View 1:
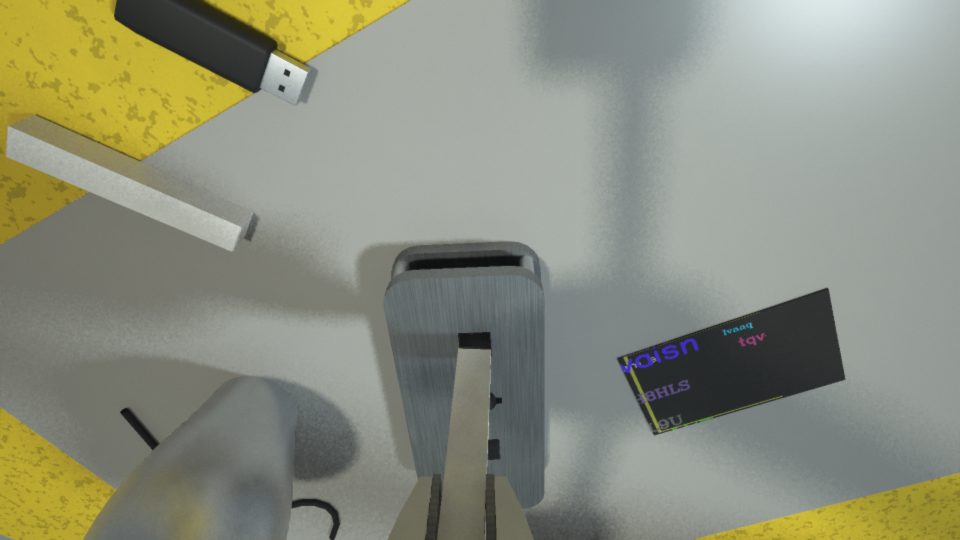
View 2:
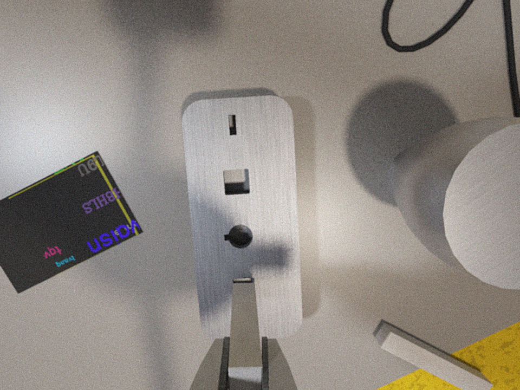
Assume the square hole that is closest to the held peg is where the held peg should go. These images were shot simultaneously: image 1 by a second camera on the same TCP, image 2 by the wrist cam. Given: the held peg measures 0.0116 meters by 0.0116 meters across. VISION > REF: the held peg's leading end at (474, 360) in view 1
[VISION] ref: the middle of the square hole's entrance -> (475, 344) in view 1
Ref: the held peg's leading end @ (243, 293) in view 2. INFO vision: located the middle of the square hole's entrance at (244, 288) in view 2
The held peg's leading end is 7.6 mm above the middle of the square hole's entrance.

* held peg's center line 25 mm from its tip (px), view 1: (470, 413)
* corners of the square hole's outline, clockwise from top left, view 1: (457, 333), (490, 331), (491, 356), (460, 357)
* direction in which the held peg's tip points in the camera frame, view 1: [0.04, -0.55, 0.83]
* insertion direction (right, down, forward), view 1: [0.02, -0.55, 0.84]
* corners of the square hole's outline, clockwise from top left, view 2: (232, 279), (254, 277), (255, 298), (234, 299)
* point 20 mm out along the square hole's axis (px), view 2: (243, 304)
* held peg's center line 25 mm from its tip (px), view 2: (244, 315)
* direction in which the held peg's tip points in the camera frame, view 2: [-0.04, -0.16, 0.99]
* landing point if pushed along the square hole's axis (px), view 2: (244, 287)
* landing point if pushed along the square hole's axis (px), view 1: (475, 346)

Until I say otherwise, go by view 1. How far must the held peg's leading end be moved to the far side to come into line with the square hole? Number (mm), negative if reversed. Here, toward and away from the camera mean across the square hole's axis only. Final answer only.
-1

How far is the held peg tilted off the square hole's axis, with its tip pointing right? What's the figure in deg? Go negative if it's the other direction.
+1

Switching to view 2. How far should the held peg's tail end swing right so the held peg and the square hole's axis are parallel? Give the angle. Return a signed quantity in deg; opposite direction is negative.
-1
